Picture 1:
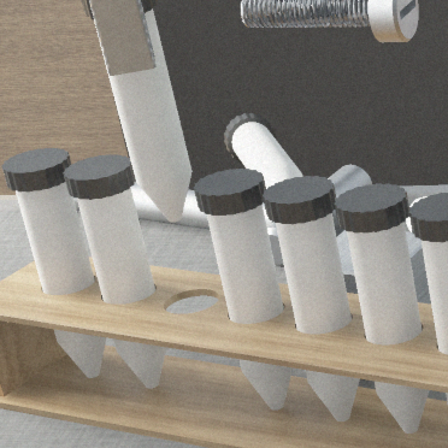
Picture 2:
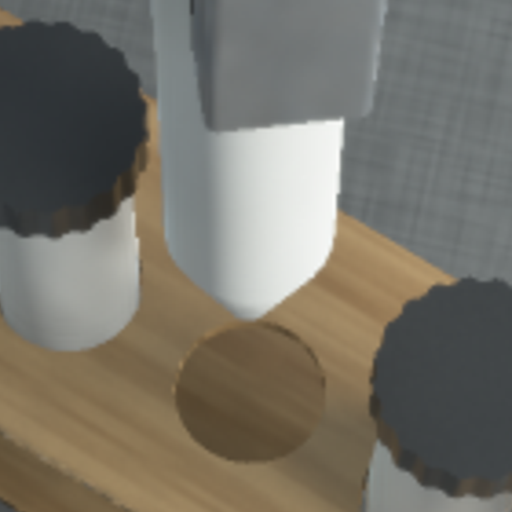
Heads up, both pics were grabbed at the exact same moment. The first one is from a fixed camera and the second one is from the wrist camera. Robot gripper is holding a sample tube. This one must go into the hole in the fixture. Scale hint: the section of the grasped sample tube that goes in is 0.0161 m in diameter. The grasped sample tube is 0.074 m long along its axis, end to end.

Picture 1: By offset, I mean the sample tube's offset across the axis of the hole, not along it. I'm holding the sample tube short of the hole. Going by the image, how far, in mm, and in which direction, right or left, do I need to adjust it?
0.8 mm, left
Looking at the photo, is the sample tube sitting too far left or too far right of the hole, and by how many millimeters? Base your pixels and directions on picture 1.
Too far right, 0.8 mm
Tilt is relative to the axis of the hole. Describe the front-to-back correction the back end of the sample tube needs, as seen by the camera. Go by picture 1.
Leaning away from the camera
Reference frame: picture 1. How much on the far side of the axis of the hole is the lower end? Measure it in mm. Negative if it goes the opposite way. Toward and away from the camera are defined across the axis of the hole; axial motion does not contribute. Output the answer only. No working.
0.0
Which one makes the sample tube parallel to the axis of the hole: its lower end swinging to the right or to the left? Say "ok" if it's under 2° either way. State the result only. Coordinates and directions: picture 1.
ok
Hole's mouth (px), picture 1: (191, 301)
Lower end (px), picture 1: (174, 218)
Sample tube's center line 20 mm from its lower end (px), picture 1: (159, 159)
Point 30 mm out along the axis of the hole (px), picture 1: (170, 209)
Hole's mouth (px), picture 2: (250, 390)
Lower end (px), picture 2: (248, 302)
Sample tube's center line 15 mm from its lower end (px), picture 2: (249, 222)
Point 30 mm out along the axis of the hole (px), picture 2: (256, 290)
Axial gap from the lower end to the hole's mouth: 27.0 mm
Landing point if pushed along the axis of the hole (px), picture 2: (243, 392)
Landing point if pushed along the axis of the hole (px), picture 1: (194, 300)
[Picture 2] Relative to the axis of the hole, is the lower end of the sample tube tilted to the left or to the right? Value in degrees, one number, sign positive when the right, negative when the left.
1.1
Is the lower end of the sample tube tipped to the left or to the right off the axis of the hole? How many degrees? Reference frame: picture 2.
1.1° right
